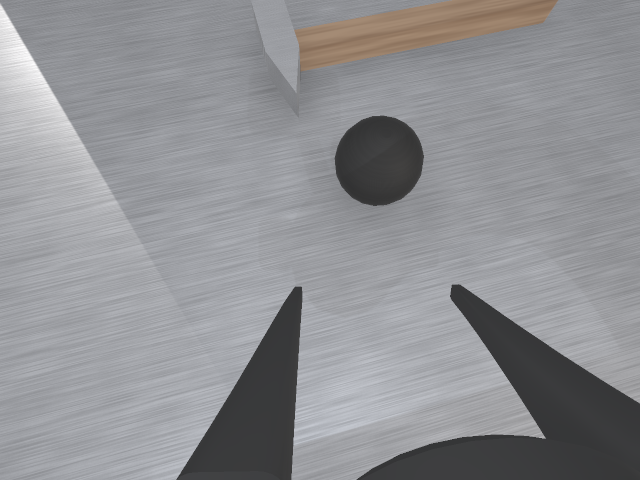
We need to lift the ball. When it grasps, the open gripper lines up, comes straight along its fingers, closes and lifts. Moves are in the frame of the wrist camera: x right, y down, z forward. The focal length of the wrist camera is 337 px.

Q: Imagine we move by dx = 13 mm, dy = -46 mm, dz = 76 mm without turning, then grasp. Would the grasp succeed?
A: No

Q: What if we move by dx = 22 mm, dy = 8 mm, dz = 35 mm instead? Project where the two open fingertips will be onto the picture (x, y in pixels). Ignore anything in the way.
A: [344, 297] and [465, 296]

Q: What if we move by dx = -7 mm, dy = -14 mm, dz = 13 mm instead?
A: [290, 261] and [427, 260]

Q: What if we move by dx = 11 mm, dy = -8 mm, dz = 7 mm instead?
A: [326, 274] and [468, 272]

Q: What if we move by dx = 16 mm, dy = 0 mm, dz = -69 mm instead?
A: [350, 335] and [615, 331]

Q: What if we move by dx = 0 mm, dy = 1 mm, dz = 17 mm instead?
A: [304, 289] and [437, 287]

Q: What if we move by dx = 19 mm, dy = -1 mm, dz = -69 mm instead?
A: [360, 332] and [625, 328]

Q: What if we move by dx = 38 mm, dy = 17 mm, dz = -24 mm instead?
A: [396, 346] and [570, 344]

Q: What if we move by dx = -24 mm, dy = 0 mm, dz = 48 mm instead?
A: [266, 280] and [380, 279]
